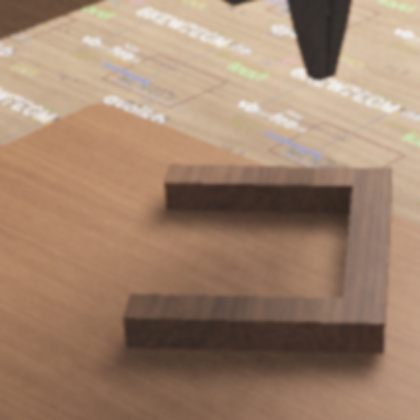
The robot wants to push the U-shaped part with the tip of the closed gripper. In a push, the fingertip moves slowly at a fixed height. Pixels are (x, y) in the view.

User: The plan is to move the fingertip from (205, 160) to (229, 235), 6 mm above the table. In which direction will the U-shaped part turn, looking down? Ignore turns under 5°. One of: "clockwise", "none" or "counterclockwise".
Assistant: counterclockwise
